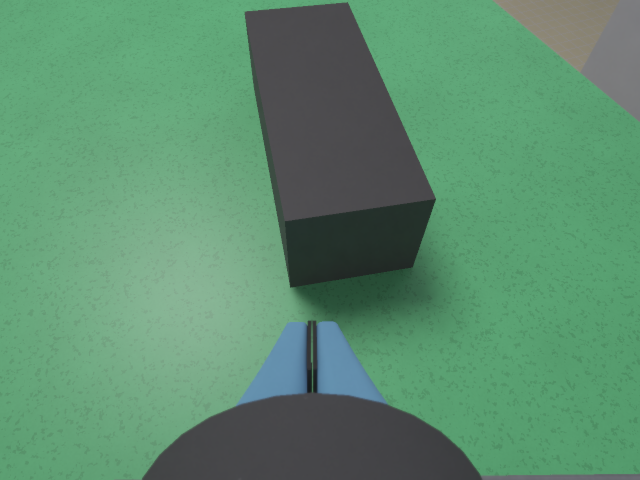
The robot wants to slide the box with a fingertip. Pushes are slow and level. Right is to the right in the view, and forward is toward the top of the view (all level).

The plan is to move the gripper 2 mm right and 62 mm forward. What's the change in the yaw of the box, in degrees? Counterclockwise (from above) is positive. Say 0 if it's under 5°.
0
